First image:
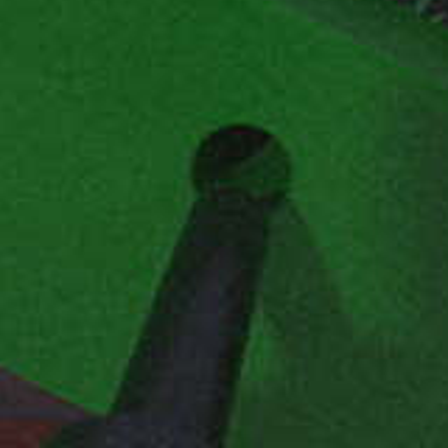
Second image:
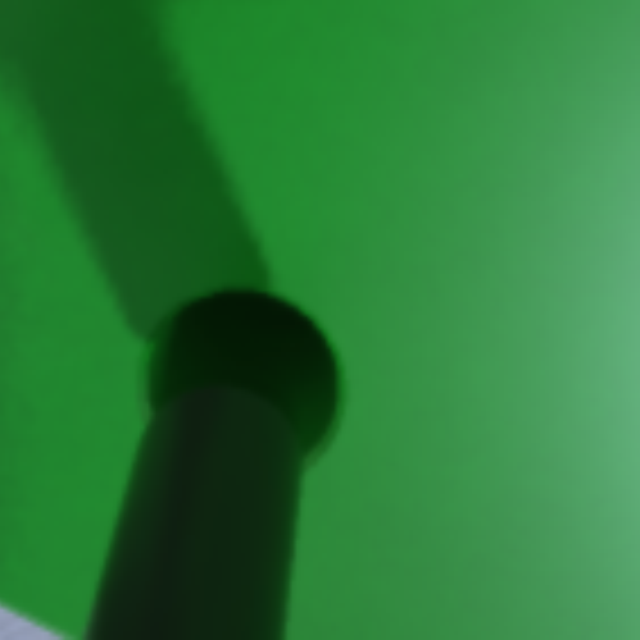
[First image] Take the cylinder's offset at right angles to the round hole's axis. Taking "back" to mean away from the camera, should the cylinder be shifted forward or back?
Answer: forward

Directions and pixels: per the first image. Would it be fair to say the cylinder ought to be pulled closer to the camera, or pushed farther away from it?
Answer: pulled

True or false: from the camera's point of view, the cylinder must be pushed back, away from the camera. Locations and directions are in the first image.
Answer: False

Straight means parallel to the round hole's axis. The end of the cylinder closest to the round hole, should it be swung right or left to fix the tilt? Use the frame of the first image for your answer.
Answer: It should be swung left.

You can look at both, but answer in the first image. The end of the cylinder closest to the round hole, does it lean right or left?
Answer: It leans right.
